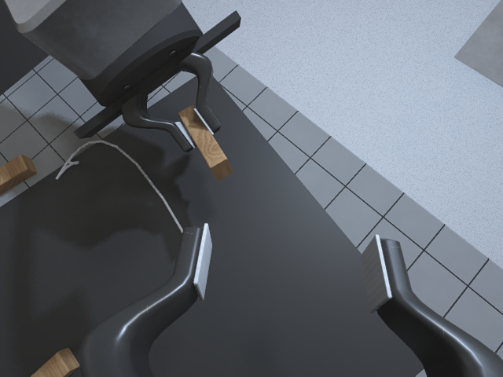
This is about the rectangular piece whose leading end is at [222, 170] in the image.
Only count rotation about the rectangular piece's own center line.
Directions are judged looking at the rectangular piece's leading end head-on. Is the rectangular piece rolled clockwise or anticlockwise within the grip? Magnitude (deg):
clockwise, 9°
